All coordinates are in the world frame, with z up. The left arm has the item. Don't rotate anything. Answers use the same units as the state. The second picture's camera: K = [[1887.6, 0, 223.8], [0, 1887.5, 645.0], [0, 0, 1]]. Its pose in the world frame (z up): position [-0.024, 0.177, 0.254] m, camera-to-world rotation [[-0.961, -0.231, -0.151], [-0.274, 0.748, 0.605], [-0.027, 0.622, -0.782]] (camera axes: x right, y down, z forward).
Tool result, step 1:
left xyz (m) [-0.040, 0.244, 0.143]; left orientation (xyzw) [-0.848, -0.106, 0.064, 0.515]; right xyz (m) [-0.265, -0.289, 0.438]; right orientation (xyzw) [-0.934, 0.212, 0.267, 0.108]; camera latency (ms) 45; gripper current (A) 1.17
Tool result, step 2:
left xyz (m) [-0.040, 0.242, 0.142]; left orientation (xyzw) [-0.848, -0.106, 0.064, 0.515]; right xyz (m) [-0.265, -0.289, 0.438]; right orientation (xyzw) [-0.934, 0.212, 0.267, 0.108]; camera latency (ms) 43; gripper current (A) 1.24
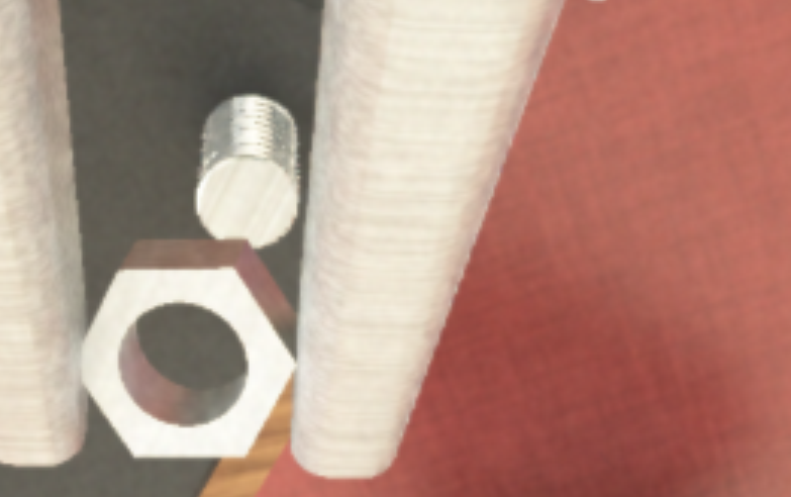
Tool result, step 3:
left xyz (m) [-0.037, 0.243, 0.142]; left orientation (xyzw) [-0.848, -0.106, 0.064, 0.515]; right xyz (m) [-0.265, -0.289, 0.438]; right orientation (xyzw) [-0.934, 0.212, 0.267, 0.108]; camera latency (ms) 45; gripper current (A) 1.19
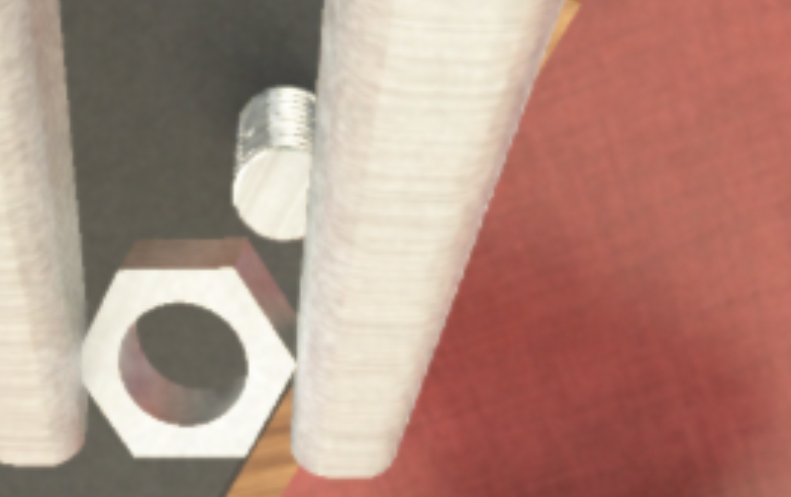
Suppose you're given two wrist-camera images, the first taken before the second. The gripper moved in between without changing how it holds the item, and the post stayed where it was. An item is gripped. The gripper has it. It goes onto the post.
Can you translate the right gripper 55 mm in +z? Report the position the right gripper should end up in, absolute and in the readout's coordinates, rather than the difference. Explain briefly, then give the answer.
Now at [-0.265, -0.289, 0.438]
Move by [0.000, 0.000, 0.055]
x: -0.265 + 0.000 = -0.265
y: -0.289 + 0.000 = -0.289
z: 0.438 + 0.055 = 0.493
So: [-0.265, -0.289, 0.493]
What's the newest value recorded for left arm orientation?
[-0.848, -0.106, 0.064, 0.515]
